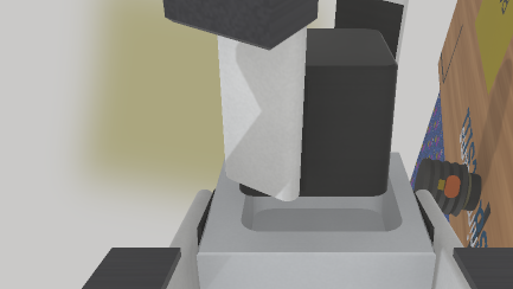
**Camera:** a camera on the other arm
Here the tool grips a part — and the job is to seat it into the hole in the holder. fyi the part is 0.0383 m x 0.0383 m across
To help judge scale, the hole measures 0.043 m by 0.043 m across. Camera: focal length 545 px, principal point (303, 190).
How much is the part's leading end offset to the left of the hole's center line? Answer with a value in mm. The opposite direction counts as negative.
2
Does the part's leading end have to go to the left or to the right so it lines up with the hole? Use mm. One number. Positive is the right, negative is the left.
2
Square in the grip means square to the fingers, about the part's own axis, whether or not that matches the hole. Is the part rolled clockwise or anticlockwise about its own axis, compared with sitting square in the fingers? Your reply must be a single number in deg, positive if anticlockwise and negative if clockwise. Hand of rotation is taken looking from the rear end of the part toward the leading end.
30
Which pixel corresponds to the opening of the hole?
(320, 191)
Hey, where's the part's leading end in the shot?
(312, 164)
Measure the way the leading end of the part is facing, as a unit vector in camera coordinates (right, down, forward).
[0.00, 0.87, 0.49]
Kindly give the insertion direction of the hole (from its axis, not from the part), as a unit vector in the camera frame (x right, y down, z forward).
[0.00, 0.87, 0.49]
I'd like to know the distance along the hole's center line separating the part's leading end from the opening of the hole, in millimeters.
9
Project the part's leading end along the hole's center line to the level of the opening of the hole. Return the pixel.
(312, 190)
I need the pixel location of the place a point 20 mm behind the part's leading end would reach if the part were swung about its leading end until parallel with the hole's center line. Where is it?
(313, 97)
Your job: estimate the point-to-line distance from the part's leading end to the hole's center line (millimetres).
2
